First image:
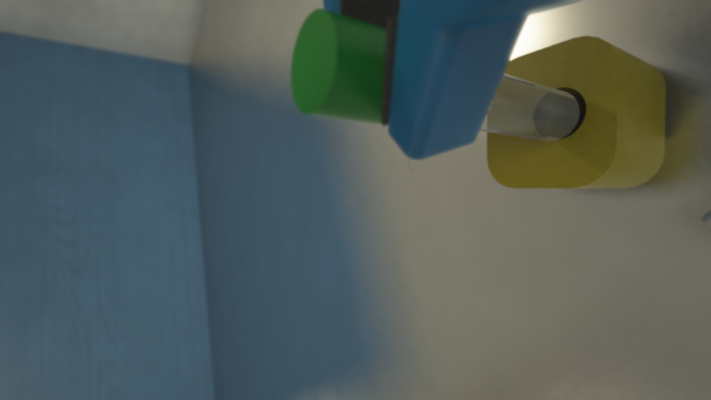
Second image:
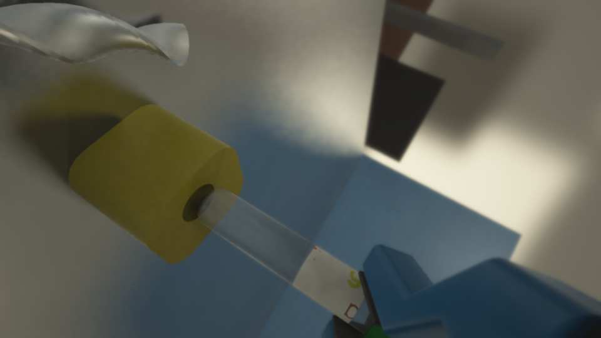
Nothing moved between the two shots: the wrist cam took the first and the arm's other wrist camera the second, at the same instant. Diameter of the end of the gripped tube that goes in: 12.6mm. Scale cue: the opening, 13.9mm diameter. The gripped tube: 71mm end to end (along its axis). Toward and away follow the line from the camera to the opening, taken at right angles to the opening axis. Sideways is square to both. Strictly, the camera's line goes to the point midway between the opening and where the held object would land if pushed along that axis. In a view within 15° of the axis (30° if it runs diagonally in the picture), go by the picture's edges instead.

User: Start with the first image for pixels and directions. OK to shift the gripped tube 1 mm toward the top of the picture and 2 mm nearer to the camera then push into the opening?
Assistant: Not yet. That move goes the wrong way. Shift the gripped tube 1 mm toward the top of the picture and 2 mm further from the camera. Then guide it straight in.
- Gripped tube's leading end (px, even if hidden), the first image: (555, 116)
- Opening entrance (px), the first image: (558, 114)
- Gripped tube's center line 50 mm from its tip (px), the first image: (412, 85)
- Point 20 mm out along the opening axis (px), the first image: (514, 104)
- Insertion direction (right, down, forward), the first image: [0.83, -0.01, 0.56]
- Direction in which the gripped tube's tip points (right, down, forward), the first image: [0.83, -0.01, 0.56]
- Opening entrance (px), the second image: (199, 202)
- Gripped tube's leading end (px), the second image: (211, 204)
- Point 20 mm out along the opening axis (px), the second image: (249, 235)
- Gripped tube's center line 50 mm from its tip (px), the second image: (352, 296)
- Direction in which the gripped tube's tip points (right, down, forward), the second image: [-0.84, -0.47, 0.26]
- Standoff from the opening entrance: 4 mm
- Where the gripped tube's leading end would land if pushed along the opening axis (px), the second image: (201, 197)
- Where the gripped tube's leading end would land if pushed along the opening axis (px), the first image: (563, 118)
